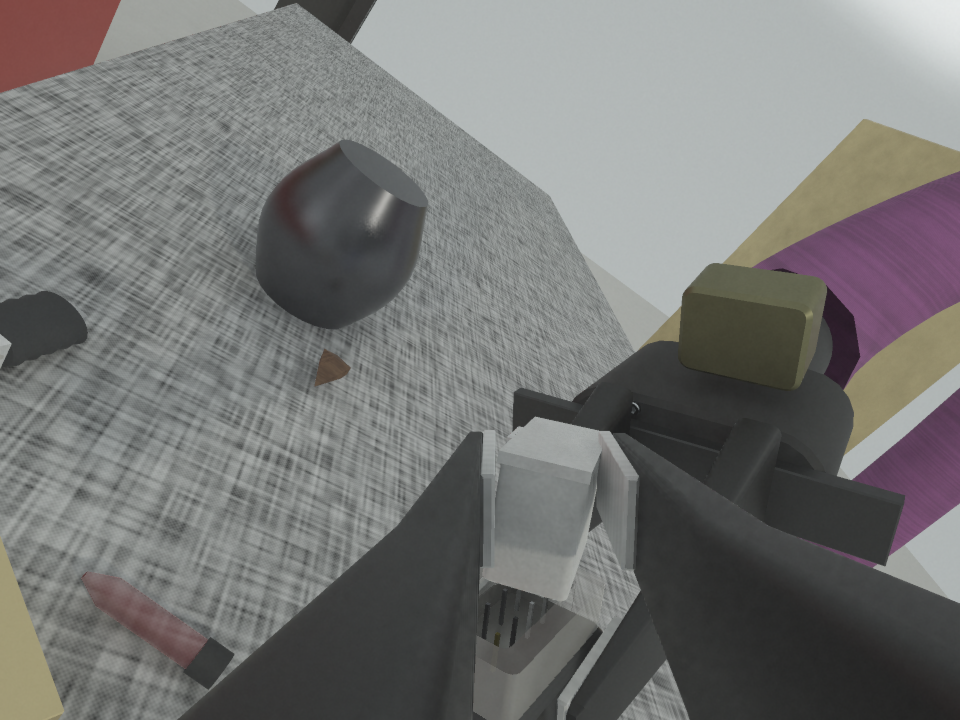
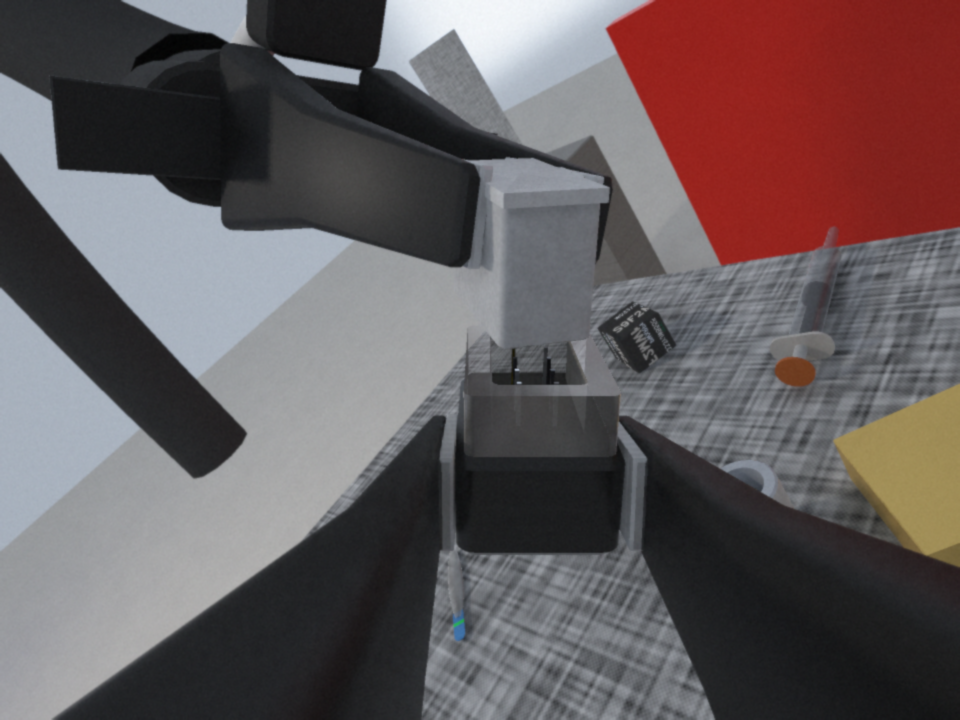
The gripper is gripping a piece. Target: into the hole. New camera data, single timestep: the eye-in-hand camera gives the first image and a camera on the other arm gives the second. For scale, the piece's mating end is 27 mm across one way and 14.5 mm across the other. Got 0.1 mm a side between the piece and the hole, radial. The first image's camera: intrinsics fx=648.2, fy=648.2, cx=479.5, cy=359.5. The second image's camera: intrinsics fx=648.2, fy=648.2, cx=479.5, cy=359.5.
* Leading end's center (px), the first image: (538, 558)
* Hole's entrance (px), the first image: (511, 596)
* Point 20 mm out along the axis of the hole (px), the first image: (524, 497)
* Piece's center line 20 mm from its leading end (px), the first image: (557, 454)
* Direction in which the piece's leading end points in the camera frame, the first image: [-0.15, 0.98, 0.15]
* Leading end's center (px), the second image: (516, 313)
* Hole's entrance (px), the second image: (533, 355)
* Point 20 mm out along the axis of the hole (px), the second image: (537, 238)
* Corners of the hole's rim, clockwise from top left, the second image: (489, 331), (566, 331), (589, 385), (492, 385)
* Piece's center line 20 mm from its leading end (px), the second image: (520, 189)
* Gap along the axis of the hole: 8 mm
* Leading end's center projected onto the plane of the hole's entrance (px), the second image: (515, 360)
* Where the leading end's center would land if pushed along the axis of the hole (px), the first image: (532, 597)
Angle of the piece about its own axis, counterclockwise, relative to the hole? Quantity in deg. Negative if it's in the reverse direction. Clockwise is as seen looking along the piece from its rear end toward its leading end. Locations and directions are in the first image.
17
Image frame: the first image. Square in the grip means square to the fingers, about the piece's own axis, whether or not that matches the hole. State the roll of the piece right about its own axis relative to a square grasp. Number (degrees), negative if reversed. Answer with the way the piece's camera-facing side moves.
-15
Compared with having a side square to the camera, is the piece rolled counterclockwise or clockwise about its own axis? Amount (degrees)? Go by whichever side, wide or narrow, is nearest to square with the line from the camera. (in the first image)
Clockwise, 7°
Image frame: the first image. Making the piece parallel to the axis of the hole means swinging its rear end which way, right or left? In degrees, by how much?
Left, 2°
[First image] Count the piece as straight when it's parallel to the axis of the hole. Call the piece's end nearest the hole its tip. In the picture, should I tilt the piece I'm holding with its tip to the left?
No
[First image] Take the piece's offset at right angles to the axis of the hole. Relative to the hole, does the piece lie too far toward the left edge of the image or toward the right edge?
It lies too far toward the right edge.
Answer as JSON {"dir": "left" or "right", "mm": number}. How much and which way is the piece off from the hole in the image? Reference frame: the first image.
{"dir": "right", "mm": 4}
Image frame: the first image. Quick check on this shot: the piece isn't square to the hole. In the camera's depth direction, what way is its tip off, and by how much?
Toward the camera, 5°
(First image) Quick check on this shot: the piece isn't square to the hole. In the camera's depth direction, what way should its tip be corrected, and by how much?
Away from the camera, 5°
